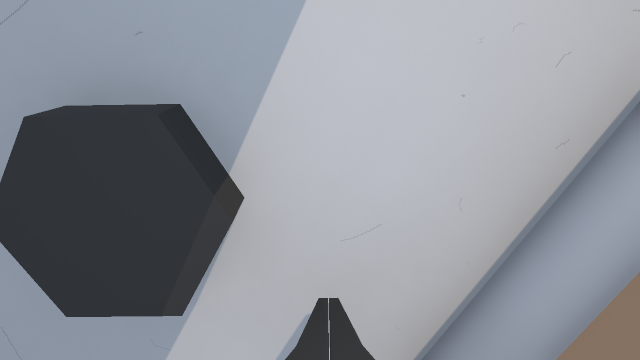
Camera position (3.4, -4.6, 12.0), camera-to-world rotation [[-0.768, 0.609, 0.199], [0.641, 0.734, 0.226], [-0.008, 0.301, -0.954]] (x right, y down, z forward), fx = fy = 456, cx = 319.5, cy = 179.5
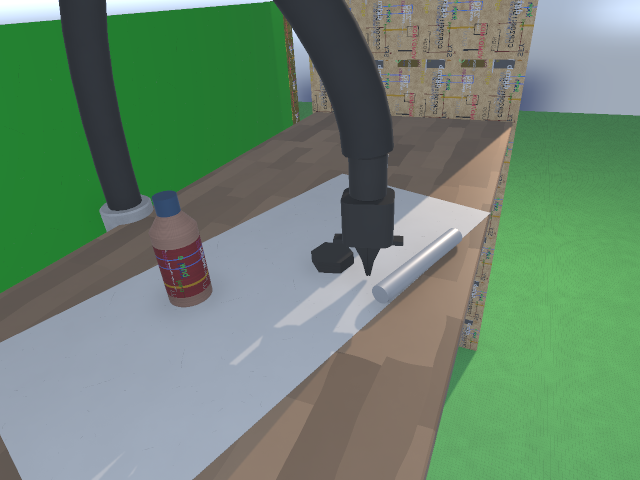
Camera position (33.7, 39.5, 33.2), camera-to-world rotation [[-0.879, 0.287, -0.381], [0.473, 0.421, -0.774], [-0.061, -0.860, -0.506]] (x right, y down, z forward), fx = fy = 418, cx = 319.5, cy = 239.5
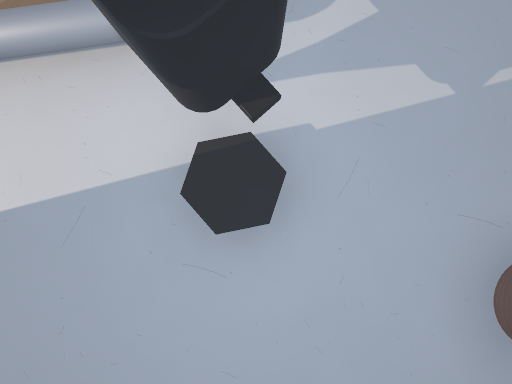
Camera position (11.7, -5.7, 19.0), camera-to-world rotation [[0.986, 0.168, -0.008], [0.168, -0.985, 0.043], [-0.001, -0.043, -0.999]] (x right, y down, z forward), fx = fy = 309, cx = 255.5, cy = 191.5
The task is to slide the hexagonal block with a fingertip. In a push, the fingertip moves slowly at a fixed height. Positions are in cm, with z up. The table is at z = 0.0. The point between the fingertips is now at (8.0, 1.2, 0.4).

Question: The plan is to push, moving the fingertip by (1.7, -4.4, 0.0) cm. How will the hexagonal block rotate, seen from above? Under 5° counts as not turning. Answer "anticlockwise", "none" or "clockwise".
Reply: none

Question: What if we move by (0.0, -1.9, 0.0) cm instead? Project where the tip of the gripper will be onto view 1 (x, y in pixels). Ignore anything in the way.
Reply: (286, 259)

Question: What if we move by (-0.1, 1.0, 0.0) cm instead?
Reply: (351, 324)

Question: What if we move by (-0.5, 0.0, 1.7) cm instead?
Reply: (344, 328)
